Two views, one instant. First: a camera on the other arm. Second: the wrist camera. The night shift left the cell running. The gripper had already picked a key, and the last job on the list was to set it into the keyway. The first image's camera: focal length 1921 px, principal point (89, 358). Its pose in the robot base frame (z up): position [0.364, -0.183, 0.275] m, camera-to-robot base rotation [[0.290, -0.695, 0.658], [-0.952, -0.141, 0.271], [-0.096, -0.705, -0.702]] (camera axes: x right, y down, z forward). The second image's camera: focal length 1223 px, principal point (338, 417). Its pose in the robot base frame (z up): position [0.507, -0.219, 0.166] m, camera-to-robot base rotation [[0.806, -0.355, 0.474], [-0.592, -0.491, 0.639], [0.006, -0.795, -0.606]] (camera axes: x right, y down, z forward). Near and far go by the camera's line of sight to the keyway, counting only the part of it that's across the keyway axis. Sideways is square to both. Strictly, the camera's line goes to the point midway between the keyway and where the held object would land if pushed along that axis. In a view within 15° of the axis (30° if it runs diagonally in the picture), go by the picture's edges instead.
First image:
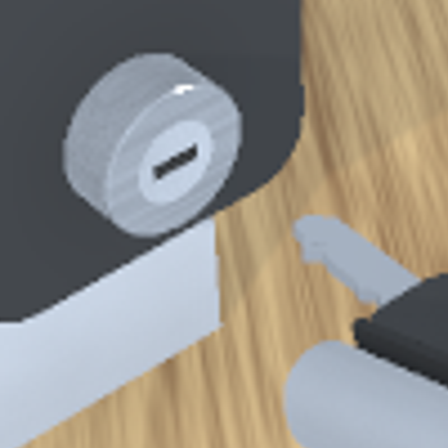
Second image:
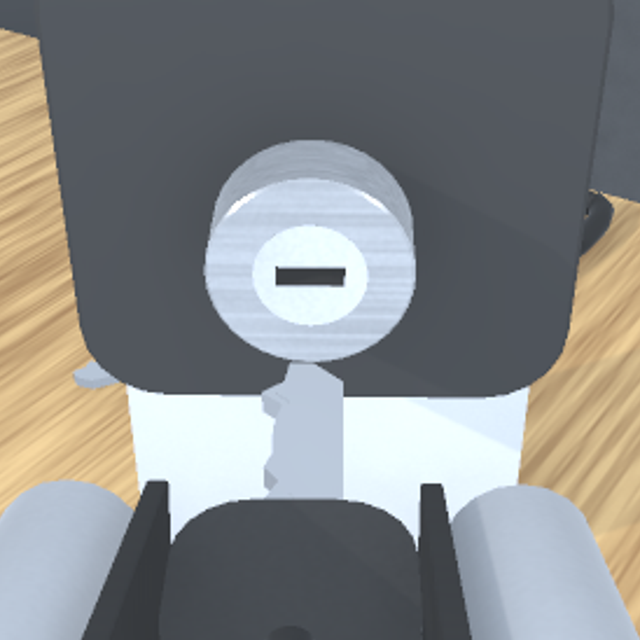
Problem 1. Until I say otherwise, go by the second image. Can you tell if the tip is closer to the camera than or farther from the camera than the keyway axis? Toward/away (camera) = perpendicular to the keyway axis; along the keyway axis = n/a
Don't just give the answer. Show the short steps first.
The second image: tip at (302, 373), keyway at (310, 276)
The first image: tip at (299, 225), keyway at (175, 162)
Let g be the gap along the axis, d the offset away from the second image's camera, and s the offset to the right in the second image
s ≈ -0.3 mm
In the second image it looks 9.8 mm out along the axis: 0.51 g + 0.86 d = 9.8
In the first image it looks 19.4 mm out along the axis: 0.77 g + 0.5 d + 0.4 s = 19.4
Solving: g = 29.2 mm, d = -5.9 mm
=> Closer
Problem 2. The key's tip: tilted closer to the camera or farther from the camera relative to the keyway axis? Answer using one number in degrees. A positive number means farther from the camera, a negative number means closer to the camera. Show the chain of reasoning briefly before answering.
If it were straight, the key would be seen about 35° from end-on
It's seen about 37° from end-on
Its tail end leans 37 - 35 = 2° farther from the camera, so its tip points closer to the camera
=> -2
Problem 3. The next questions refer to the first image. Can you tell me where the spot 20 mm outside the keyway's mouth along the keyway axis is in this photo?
(259, 226)
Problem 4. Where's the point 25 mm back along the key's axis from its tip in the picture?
(422, 319)
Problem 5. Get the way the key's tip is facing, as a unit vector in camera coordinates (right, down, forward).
[-0.60, -0.54, 0.59]
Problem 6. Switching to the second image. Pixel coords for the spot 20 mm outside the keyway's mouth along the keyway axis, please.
(304, 369)
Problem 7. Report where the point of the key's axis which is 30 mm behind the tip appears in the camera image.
(293, 589)
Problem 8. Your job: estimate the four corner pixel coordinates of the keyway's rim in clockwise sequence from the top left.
(275, 266), (345, 267), (344, 286), (275, 285)
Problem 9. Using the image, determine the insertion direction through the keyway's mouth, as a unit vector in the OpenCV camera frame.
[0.01, -0.61, 0.80]
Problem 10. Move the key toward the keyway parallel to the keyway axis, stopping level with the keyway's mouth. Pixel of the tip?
(310, 234)
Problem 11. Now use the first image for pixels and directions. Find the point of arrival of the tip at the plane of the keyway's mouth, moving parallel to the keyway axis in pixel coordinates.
(173, 131)
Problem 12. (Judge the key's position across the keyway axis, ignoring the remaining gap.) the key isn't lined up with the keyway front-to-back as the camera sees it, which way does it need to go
back, away from the camera
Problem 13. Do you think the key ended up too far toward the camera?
Yes
